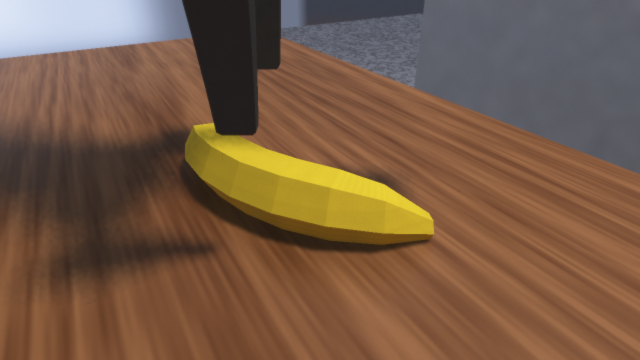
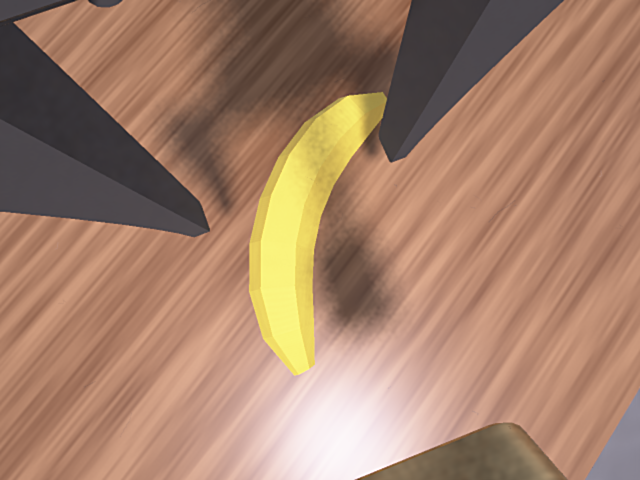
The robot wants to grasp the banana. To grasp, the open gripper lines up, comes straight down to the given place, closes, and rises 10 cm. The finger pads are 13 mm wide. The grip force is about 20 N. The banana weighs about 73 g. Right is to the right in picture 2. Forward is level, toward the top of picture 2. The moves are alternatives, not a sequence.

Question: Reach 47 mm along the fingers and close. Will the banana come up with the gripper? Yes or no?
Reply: Yes

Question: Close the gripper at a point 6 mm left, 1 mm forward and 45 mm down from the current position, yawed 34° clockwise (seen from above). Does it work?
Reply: Yes

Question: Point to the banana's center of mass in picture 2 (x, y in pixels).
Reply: [303, 211]
